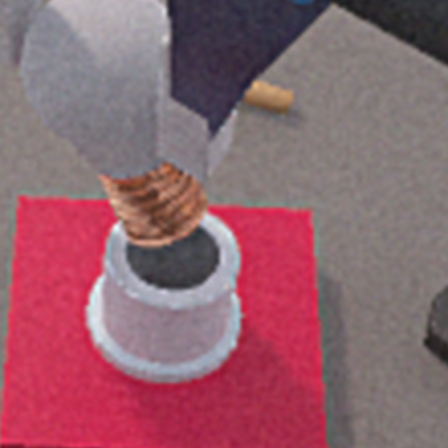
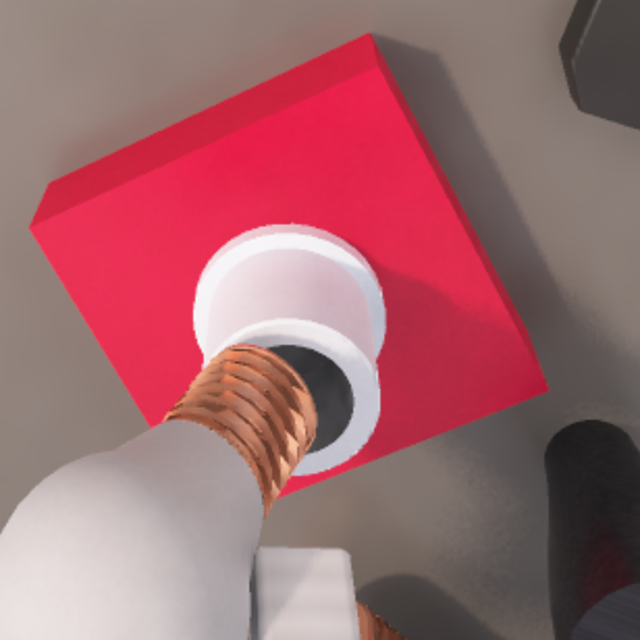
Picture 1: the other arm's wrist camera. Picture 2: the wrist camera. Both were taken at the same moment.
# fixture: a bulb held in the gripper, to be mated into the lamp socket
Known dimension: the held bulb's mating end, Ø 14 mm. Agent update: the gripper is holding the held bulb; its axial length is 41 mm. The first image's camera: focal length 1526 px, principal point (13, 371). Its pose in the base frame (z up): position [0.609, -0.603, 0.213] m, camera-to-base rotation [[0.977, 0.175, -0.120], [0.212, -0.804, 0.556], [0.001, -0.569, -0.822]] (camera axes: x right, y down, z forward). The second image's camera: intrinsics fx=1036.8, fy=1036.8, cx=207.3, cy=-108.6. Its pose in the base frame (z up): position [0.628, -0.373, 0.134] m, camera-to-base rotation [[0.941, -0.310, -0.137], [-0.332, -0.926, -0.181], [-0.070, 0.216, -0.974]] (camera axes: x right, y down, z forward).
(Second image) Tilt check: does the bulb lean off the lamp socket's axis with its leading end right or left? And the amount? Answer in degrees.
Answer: Right, 25.1°
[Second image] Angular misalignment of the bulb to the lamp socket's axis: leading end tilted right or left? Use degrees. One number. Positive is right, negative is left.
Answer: +25.1
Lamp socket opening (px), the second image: (289, 401)
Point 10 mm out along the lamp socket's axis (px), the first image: (178, 210)
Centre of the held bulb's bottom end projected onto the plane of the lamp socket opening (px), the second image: (263, 377)
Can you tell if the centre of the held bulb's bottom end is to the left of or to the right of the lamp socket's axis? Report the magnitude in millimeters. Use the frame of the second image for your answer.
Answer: Left, 3.1 mm
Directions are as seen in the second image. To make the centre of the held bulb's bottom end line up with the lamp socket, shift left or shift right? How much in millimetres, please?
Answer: Right, 3.1 mm
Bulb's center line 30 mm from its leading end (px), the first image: (101, 59)
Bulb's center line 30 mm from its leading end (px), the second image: (110, 611)
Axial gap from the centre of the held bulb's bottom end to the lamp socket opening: 3.4 mm
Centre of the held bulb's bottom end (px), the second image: (262, 397)
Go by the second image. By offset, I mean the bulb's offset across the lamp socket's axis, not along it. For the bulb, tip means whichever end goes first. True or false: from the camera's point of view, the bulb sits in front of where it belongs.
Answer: True
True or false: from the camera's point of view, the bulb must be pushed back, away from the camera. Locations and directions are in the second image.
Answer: True
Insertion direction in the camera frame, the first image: [0.00, 0.57, 0.82]
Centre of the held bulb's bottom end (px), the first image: (165, 218)
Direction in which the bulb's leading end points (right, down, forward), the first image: [0.37, 0.69, 0.62]
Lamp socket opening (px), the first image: (172, 253)
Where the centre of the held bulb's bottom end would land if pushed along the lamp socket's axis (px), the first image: (164, 232)
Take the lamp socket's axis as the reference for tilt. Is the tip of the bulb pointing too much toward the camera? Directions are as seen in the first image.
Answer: Yes
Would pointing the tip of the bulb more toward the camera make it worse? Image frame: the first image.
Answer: Yes
